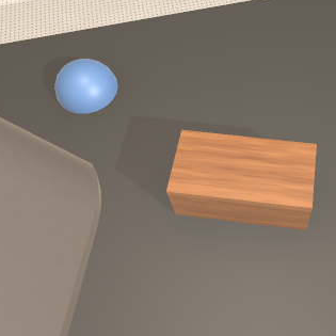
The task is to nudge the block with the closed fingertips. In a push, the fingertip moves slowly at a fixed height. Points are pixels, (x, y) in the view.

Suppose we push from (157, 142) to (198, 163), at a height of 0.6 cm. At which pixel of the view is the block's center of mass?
(244, 180)

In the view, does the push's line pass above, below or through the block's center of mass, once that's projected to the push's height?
Through it

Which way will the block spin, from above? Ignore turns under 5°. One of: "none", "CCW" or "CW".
none
